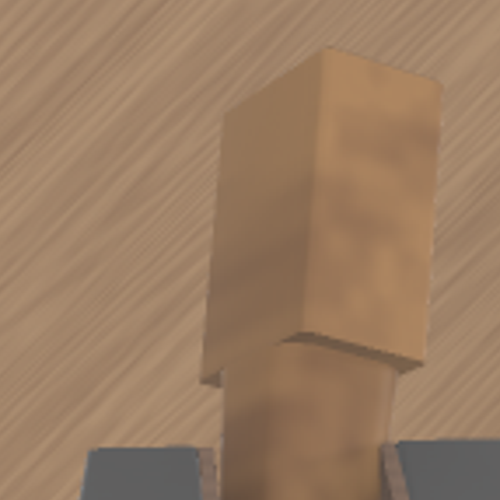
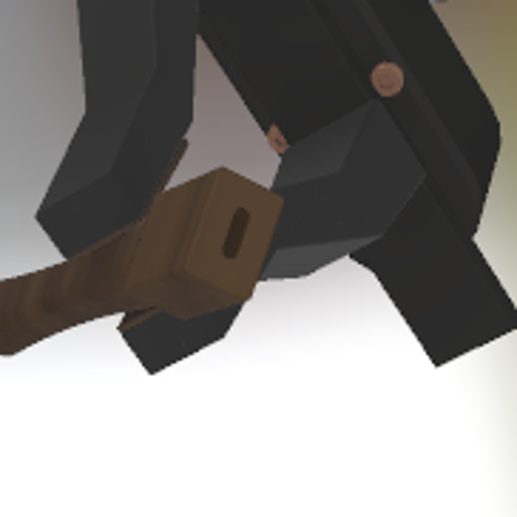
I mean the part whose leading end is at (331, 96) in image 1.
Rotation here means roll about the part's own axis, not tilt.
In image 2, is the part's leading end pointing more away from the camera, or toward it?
toward

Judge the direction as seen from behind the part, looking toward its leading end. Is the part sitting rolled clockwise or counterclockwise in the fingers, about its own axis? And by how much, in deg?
clockwise, 28°

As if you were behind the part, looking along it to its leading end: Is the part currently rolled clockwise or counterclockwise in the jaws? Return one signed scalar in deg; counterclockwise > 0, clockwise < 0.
-28
